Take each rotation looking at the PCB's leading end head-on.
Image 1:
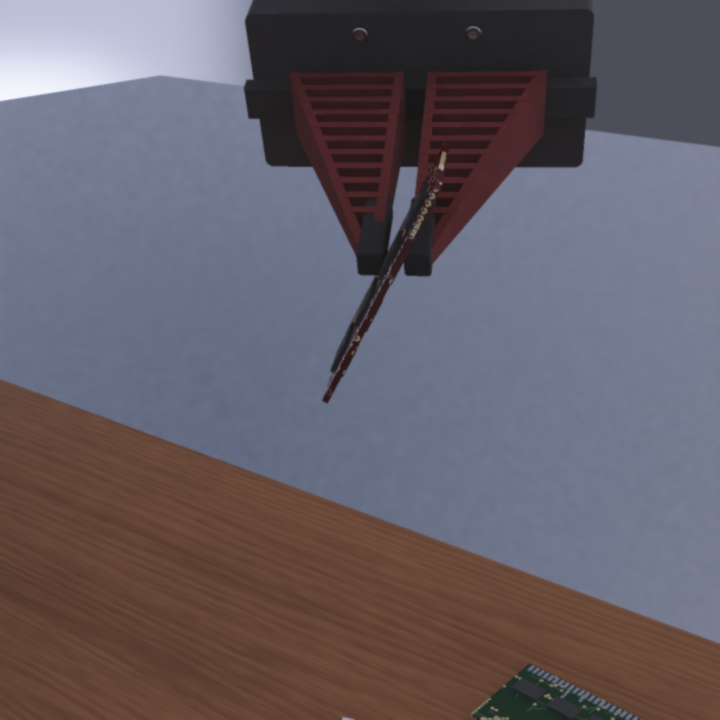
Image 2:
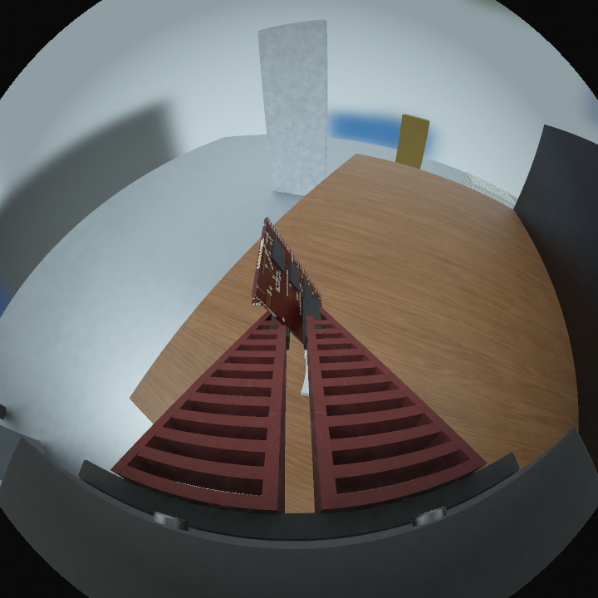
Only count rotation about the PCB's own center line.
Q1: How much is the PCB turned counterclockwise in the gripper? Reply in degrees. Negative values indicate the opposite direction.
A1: -27
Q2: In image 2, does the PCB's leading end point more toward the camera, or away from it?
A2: away
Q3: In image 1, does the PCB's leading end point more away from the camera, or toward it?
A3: toward
